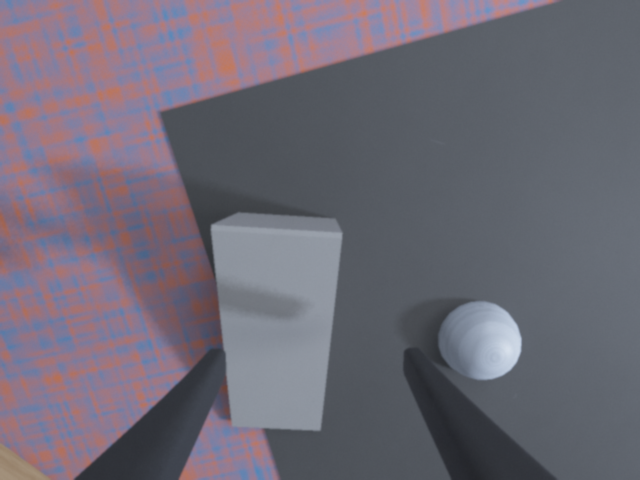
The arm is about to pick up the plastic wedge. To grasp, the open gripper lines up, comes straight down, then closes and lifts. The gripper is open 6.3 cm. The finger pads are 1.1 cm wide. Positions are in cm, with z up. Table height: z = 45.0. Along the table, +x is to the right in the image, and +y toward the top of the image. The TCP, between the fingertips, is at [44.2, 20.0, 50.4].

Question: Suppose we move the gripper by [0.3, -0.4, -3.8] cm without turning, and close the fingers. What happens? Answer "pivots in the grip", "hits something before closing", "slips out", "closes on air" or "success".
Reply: hits something before closing
